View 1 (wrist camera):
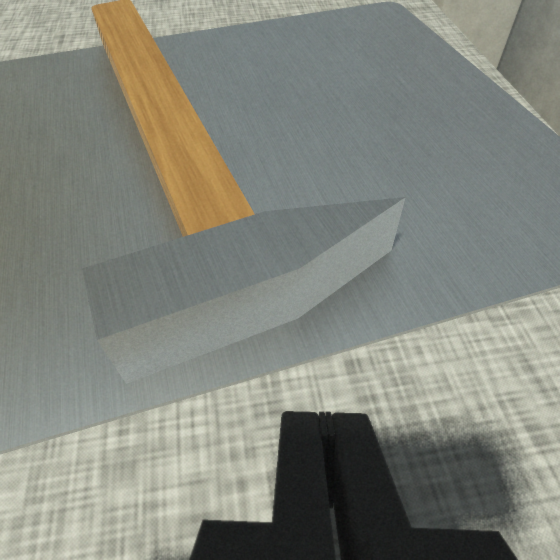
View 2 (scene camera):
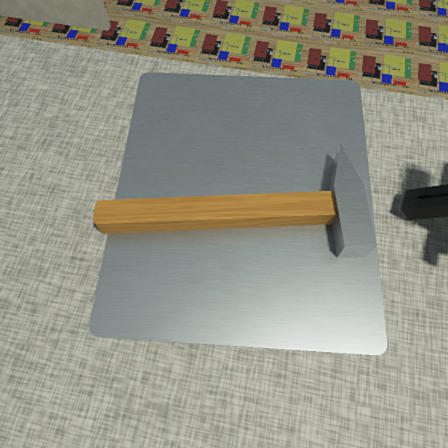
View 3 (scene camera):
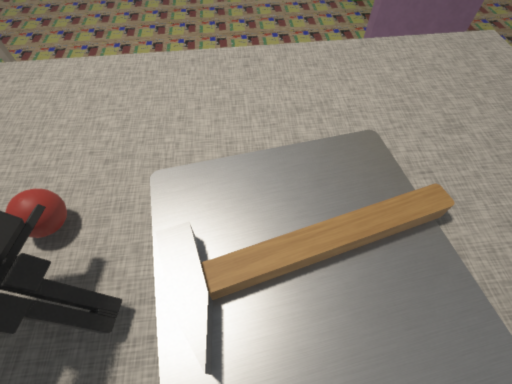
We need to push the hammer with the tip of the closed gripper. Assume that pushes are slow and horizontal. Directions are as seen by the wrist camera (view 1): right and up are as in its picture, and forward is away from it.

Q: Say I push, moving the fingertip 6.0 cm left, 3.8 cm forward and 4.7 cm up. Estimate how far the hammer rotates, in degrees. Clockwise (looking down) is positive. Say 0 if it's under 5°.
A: 29

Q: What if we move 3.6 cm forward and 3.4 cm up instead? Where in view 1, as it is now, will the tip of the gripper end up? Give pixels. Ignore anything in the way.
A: (314, 324)
